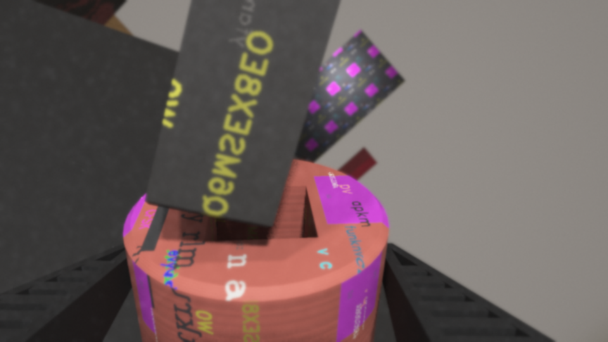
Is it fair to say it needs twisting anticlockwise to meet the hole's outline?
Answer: No
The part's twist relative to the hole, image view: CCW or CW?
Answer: CCW
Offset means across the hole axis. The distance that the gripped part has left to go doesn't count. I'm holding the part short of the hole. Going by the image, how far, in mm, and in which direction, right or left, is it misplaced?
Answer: 10.7 mm, left
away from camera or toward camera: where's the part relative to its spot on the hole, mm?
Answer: toward camera, 11.4 mm
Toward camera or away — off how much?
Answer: 11.4 mm toward the camera.
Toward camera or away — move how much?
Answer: 11.4 mm away from the camera.
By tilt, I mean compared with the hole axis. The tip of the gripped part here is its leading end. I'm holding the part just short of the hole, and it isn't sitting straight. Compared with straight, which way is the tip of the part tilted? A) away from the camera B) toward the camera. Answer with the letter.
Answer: B
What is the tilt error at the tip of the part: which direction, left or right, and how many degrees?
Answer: Left, 17°
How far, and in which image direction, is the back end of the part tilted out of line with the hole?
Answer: 17° to the right
